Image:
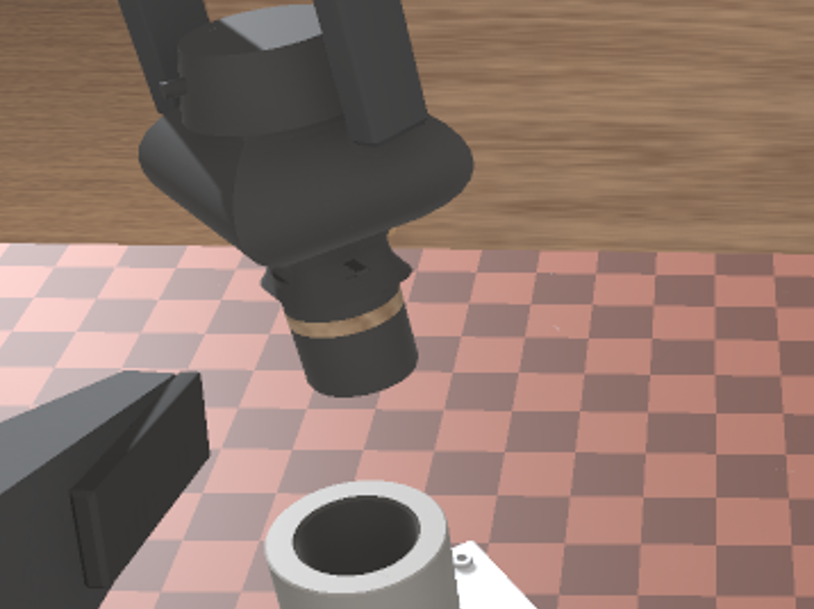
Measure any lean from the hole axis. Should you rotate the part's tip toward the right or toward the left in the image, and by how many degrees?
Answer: Toward the left, 5°

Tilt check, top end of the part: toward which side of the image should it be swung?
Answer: Right

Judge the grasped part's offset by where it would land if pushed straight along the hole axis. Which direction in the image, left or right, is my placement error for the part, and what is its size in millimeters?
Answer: Right, 6.6 mm

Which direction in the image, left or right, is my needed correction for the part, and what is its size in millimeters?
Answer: Left, 6.6 mm

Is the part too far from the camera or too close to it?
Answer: Too far from the camera, by 13.5 mm.

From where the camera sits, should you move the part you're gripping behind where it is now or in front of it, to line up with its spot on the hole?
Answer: In front

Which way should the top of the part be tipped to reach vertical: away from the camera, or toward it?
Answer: toward
